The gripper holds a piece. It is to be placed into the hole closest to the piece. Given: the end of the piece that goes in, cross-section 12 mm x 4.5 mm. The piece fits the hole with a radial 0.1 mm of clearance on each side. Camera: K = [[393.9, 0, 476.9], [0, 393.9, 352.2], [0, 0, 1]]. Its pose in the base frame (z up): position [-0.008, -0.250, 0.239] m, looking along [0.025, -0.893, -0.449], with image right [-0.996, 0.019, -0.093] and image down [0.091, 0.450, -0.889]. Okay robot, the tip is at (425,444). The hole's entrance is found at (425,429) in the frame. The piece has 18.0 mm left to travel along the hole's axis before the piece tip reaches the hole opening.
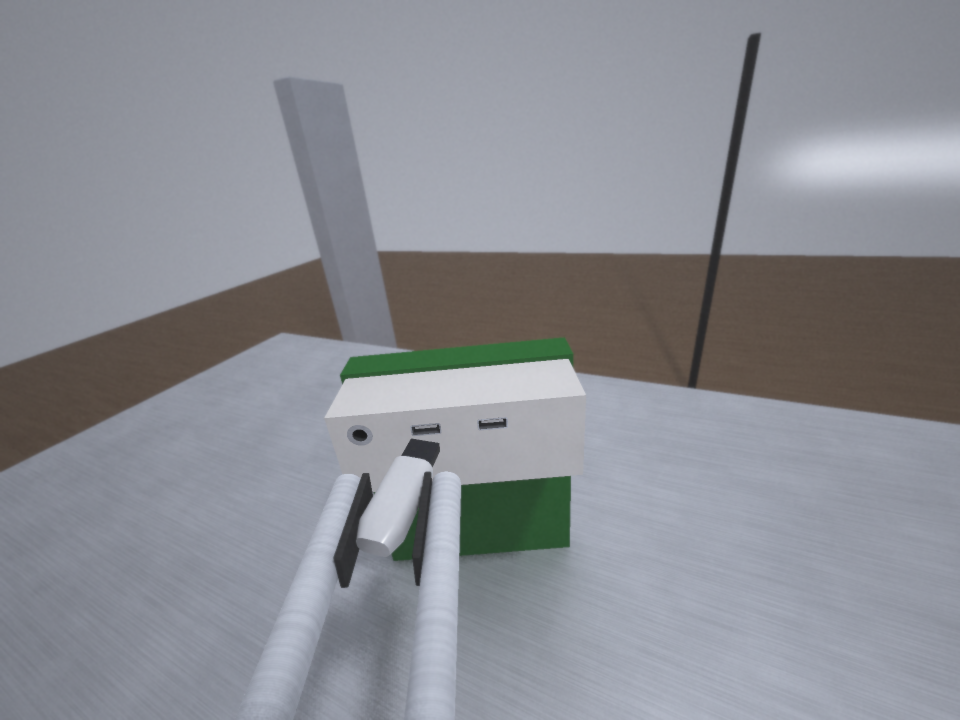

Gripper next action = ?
Swing the piece's tail end 14 degrees right and 7 degrees to the near side, pivoting on its tip. Twist it 5 degrees counterclockwise, as seen from its tail end. Shift the piece 0.8 mm left and 6.9 mm to the far side. Then slide it straight in.

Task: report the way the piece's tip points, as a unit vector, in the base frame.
[-0.27, -0.96, 0.04]

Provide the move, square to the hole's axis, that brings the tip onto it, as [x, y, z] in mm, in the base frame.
[2.6, 0.0, -6.4]

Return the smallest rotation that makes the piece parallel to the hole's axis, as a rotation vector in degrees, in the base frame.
[2, 0, 15]

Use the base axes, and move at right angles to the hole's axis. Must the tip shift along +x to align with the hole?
yes
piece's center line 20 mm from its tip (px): (405,483)
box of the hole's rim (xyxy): [411, 424, 440, 435]
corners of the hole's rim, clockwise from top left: (411,426), (438,424), (440,432), (413,435)
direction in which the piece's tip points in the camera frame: [0.24, -0.49, 0.84]
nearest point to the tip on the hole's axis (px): (421,457)
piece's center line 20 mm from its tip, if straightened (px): (420,481)
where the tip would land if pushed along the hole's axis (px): (429,417)
